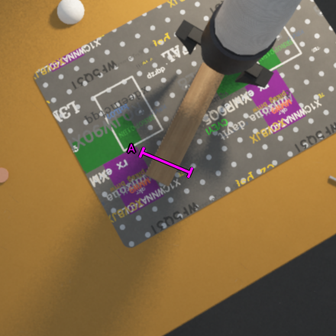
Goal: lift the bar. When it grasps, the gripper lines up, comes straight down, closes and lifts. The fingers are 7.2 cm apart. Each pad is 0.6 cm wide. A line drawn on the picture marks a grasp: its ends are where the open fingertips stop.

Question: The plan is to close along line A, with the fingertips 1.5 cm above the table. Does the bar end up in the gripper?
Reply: Yes
